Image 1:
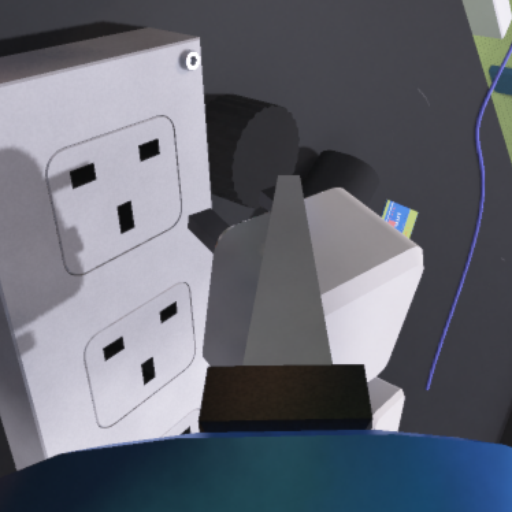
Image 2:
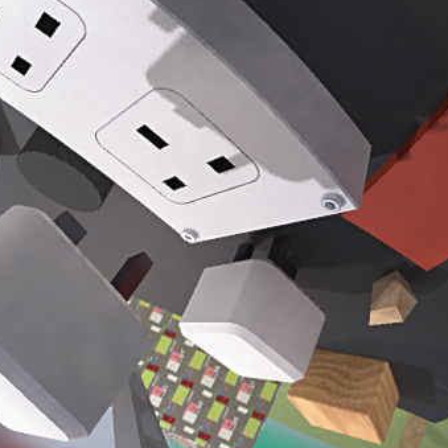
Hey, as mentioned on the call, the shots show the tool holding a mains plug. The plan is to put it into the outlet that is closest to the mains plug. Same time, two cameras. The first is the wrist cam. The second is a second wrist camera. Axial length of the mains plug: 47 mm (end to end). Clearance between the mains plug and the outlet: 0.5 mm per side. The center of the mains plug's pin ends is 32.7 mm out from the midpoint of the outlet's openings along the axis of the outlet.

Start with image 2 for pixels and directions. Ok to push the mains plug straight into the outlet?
Not yet. Tilt the mains plug's rear end 8° to the right and 15° further from the camera, pivoting on its tip. Shift the mains plug 7 mm to the right and 6 mm nearer to the camera. Then guide it straight in.
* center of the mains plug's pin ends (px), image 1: [230, 232]
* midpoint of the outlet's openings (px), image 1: [122, 193]
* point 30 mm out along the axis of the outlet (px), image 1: [200, 225]
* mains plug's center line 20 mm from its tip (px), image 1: [278, 277]
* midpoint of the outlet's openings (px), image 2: [172, 154]
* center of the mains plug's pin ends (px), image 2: [93, 243]
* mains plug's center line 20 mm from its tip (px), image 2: [49, 295]
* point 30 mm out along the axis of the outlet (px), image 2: [127, 241]
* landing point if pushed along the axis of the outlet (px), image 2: [144, 151]
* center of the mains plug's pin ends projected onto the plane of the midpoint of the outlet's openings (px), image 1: [146, 199]

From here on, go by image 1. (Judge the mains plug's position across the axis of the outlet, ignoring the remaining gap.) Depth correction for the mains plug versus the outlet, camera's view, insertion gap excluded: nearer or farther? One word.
nearer

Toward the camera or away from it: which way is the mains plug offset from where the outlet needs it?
Away
